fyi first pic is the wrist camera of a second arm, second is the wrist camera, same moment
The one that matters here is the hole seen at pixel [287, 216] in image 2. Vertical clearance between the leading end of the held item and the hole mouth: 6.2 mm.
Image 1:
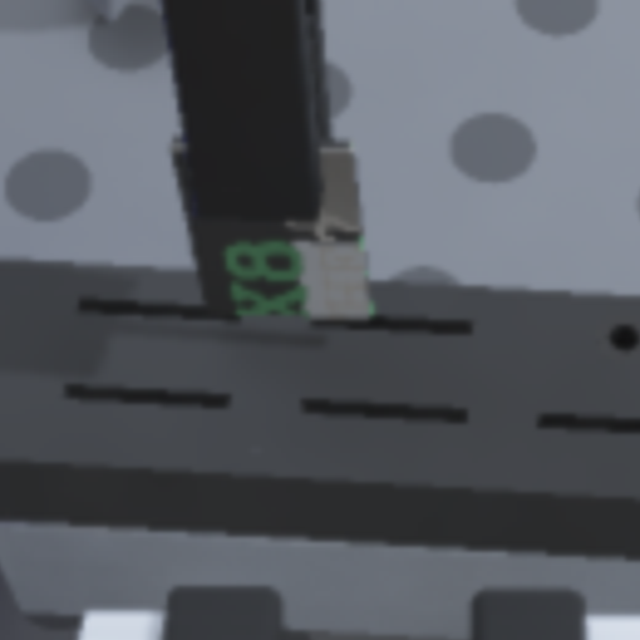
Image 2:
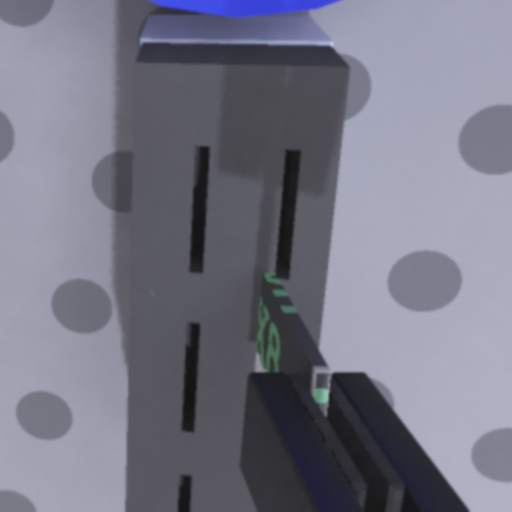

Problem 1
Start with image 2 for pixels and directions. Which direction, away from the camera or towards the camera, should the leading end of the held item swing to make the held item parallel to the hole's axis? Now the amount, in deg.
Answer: towards, 1°
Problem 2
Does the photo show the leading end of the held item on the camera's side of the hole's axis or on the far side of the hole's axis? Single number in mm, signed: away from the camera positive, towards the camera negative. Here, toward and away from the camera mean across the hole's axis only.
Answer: 18.7
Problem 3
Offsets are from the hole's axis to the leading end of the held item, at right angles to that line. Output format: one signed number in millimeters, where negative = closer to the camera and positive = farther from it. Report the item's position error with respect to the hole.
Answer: 18.7
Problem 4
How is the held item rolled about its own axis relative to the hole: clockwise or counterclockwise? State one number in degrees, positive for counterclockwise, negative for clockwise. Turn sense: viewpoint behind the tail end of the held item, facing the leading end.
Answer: 0
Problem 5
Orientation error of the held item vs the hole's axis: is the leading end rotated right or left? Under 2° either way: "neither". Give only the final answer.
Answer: left
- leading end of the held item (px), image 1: [288, 311]
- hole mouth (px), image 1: [159, 310]
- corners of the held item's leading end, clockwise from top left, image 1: [208, 303], [371, 308], [370, 319], [206, 314]
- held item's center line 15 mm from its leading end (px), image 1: [276, 236]
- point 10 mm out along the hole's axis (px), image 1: [149, 269]
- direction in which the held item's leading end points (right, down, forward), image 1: [0.04, 0.49, 0.87]
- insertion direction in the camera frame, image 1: [-0.01, 0.37, 0.93]
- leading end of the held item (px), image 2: [263, 334]
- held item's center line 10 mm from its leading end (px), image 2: [276, 364]
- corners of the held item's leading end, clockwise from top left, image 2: [262, 271], [274, 271], [264, 395], [252, 395]
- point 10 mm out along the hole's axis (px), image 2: [294, 240]
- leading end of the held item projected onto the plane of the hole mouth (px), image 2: [260, 316]
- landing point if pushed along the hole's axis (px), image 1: [291, 335]
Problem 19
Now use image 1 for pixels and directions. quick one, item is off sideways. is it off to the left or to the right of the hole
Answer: to the right
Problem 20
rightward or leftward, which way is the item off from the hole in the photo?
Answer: rightward
